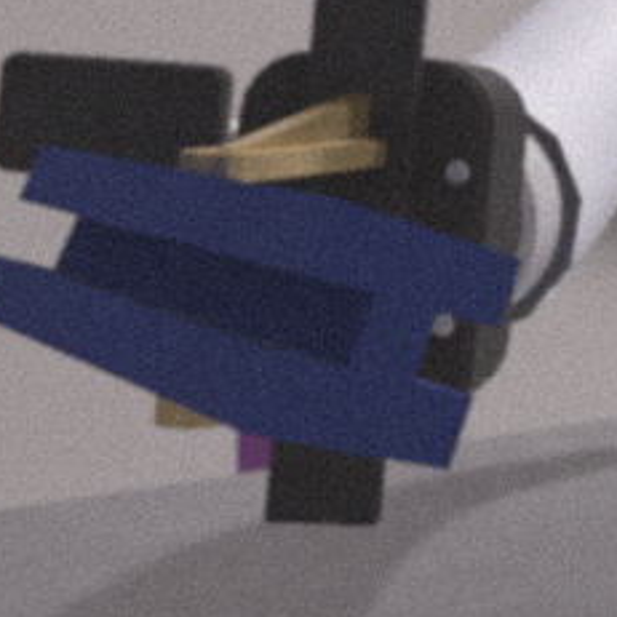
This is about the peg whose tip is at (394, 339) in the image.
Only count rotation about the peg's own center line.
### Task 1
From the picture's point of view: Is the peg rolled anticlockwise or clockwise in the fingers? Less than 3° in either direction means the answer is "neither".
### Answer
Clockwise
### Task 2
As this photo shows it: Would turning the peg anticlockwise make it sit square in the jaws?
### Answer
Yes
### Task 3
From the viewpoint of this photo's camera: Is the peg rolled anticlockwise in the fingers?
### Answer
No
